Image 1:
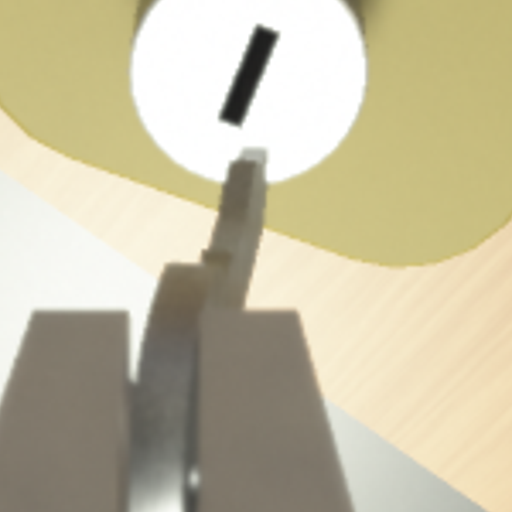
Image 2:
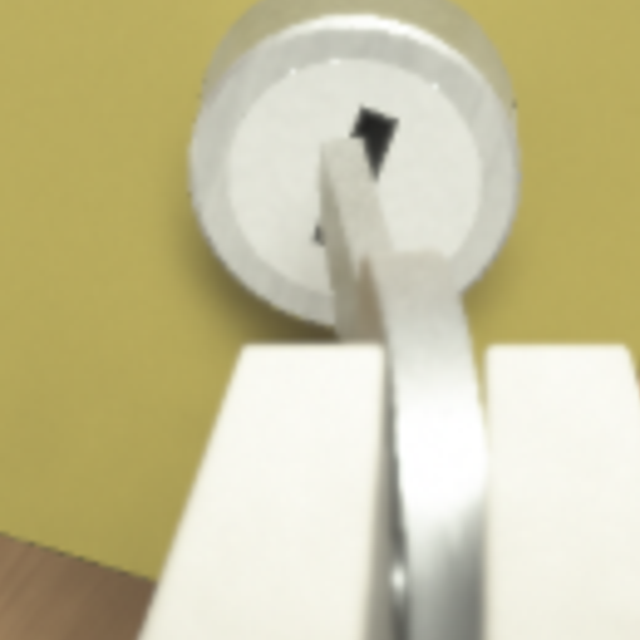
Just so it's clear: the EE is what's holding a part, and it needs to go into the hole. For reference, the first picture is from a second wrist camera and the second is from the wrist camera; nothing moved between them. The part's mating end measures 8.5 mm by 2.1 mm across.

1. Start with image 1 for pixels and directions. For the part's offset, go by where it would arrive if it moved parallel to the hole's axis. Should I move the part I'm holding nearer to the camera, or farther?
I should move it nearer.
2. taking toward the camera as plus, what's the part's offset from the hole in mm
-3 mm
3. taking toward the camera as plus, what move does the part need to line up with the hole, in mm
+3 mm
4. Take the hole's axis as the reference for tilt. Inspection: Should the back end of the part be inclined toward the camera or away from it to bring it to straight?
The back end should be inclined 2.4° toward the camera.
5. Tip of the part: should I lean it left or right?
Left.
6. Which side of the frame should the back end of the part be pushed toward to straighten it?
Right
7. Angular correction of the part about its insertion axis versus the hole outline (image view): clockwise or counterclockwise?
clockwise
